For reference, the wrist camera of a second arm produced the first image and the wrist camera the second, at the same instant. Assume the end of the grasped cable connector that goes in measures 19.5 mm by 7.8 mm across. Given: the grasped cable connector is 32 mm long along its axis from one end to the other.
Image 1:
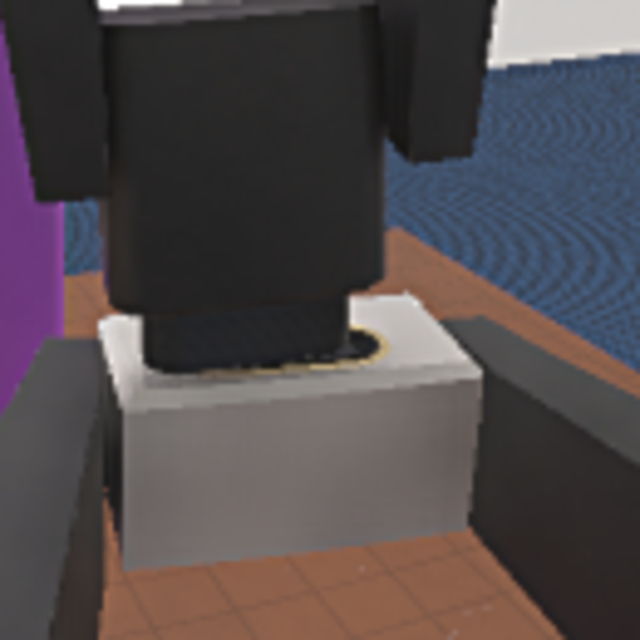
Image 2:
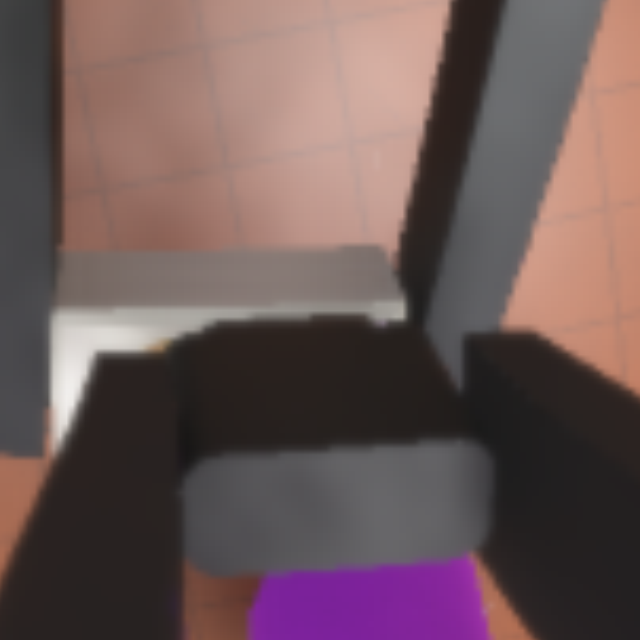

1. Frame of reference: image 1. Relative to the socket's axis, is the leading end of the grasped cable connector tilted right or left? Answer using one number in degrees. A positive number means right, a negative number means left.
3.2
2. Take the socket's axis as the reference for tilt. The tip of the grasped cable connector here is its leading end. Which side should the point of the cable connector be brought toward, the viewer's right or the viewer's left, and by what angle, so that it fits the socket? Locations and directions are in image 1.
The viewer's left, 3.2°
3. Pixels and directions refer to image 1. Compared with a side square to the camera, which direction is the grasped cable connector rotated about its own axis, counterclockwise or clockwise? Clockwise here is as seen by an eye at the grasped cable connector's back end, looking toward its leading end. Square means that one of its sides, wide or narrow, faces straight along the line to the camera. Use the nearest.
Counterclockwise
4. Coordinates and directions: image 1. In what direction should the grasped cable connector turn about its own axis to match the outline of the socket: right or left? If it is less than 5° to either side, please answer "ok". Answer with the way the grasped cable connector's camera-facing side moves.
ok
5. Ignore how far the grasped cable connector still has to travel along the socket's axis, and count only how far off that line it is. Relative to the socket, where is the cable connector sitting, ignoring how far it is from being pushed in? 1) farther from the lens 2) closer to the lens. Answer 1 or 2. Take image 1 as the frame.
2
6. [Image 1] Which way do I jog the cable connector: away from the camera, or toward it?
away
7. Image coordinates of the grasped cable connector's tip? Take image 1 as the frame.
[246, 350]
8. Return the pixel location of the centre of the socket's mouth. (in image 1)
[280, 349]
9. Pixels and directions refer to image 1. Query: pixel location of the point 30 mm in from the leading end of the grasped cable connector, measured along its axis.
[233, 31]
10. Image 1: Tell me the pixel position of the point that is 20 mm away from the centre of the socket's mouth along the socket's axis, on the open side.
[287, 152]
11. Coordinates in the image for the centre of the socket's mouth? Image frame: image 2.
[240, 384]
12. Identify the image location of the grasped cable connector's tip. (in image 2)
[287, 352]
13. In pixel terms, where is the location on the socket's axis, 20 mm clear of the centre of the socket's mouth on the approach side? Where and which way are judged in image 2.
[249, 475]
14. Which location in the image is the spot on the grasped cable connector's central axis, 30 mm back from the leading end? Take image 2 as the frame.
[335, 497]
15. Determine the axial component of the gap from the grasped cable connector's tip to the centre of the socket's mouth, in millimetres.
2.3 mm
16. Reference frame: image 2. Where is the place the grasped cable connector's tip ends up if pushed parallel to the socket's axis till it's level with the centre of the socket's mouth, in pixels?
[285, 343]
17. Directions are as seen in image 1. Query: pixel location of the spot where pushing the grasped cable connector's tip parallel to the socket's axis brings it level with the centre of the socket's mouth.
[245, 372]
